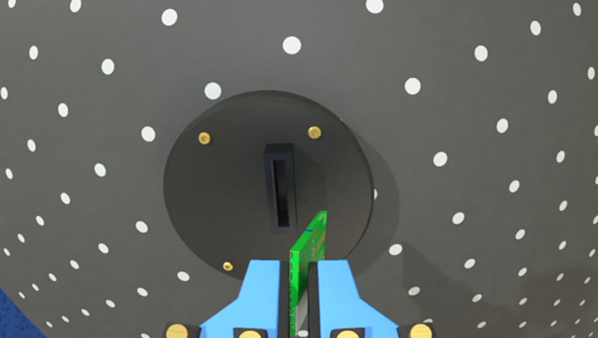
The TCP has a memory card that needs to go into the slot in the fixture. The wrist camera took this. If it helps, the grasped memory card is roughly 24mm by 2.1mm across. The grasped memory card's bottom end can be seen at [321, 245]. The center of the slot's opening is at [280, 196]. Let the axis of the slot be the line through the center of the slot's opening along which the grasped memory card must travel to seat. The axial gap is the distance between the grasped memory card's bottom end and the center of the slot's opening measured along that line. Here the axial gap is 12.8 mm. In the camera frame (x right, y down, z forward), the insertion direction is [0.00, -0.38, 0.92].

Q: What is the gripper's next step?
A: Swing the memory card's back end 15° to the right and 14° further from the camera, pivoting on its leading end. Roll it 3° anticlockwise, as seen from its back end. Shift the memory card 13 mm to the left and 12 mm nearer to the camera. Then push it straight in.

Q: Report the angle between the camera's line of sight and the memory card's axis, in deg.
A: 26

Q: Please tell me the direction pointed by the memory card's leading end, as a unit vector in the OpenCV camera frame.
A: [0.27, -0.15, 0.95]

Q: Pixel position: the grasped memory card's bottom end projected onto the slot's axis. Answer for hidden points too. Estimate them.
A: [278, 215]

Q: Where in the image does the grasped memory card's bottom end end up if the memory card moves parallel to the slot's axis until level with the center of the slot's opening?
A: [319, 224]
